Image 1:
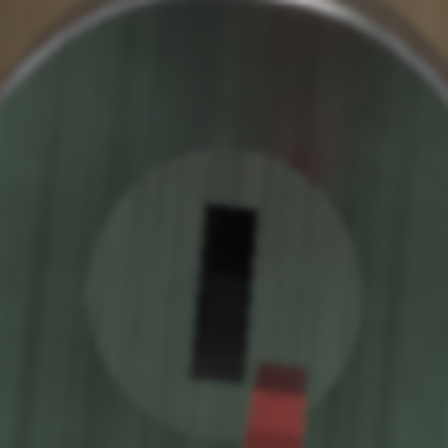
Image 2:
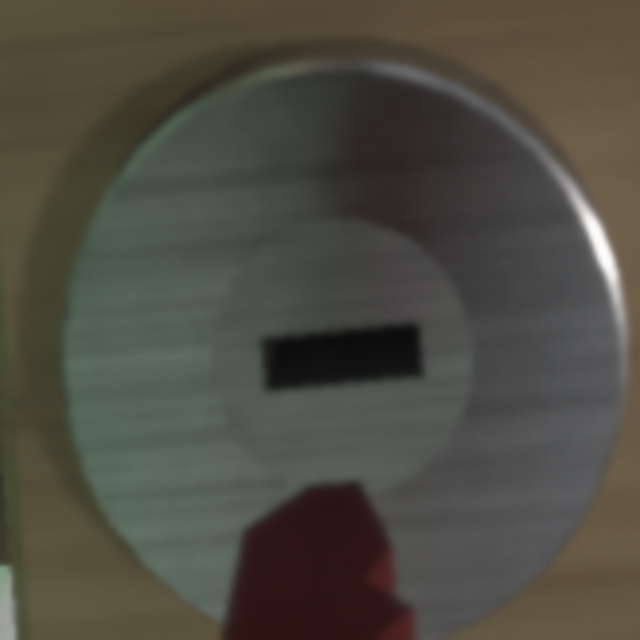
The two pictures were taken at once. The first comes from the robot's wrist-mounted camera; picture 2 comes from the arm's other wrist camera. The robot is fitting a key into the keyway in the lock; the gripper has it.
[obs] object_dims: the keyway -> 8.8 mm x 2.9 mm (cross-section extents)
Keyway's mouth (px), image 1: (224, 293)
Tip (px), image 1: (280, 391)
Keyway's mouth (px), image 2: (342, 356)
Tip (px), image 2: (336, 507)
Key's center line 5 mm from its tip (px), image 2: (328, 578)
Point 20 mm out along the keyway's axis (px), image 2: (304, 638)
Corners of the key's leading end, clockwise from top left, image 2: (309, 483), (359, 479), (363, 530), (313, 534)
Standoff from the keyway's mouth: 6.9 mm
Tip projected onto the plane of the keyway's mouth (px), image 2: (346, 421)
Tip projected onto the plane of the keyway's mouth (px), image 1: (288, 301)
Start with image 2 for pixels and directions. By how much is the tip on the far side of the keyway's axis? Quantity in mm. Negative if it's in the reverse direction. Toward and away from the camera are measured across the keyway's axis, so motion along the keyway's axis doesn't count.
3.3
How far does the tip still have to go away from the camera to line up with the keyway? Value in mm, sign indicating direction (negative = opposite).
-3.3
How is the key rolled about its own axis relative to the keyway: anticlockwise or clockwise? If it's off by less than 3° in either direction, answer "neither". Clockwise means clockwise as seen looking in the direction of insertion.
neither
